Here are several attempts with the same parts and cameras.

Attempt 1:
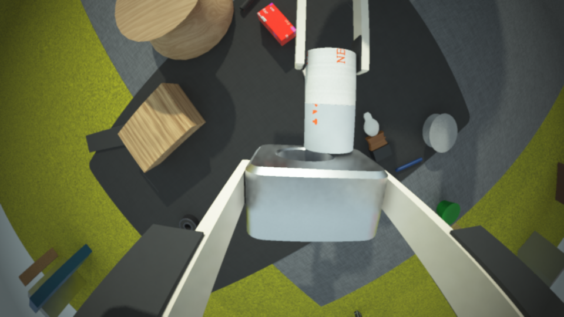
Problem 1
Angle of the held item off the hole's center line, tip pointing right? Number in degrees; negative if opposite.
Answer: 2
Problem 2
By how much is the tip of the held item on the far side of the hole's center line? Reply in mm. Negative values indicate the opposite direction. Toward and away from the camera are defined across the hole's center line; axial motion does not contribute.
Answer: 10
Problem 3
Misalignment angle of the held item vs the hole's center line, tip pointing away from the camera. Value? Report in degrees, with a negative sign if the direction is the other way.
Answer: 1
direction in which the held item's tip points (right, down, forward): [-0.01, 0.97, 0.25]

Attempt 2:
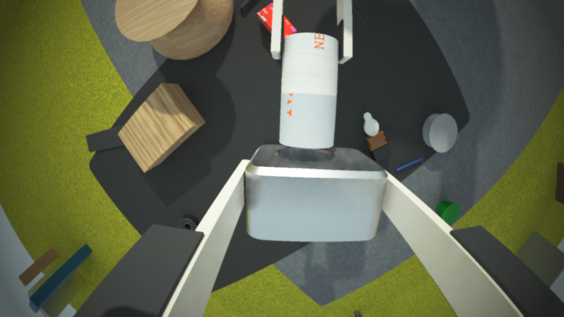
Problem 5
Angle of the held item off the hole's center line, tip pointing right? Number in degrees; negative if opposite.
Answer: 0
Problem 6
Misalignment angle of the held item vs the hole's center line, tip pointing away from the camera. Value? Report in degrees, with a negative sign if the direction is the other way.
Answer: 0
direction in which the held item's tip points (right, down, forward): [-0.04, 0.97, 0.24]

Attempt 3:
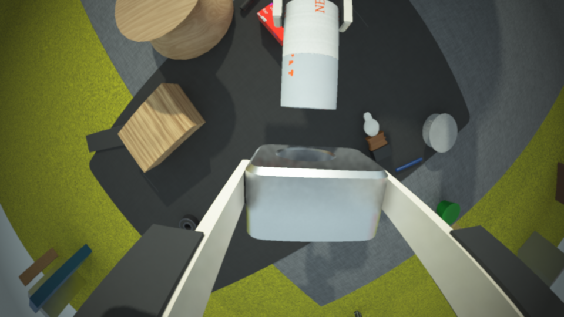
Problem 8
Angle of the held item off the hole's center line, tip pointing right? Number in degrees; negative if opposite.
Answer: 0
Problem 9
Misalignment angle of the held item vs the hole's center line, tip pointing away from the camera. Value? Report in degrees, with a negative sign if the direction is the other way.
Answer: 0
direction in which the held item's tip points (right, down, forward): [-0.04, 0.97, 0.24]

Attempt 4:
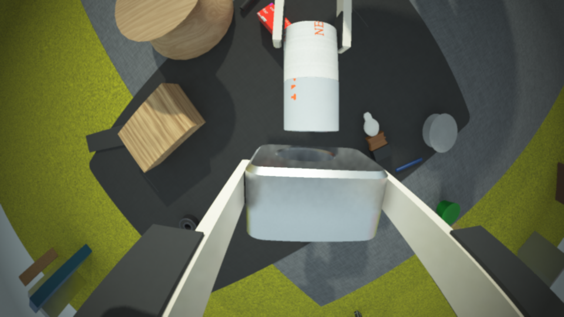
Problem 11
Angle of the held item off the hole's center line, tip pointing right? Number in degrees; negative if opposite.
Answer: 3
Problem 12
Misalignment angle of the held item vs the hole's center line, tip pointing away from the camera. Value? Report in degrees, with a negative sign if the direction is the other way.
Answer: -5
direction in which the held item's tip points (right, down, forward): [0.00, 0.99, 0.16]

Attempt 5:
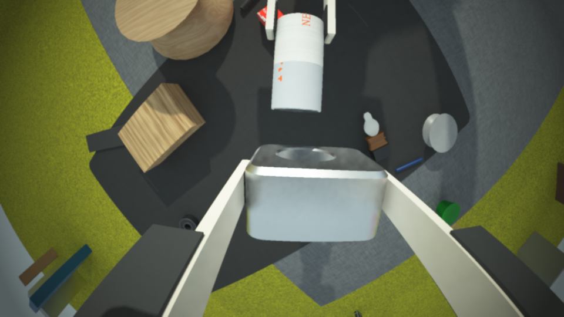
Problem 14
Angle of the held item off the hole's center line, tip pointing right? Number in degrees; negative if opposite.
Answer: 0
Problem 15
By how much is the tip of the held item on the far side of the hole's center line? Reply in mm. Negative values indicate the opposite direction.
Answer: 12
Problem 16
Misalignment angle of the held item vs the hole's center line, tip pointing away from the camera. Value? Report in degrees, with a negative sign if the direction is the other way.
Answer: -5
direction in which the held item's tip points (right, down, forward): [-0.05, 0.99, 0.16]
